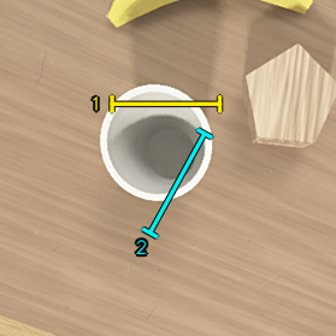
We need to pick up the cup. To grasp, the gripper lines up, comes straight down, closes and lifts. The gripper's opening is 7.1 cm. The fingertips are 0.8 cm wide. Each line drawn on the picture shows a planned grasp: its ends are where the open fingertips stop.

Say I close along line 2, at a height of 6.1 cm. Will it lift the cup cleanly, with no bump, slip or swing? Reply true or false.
false
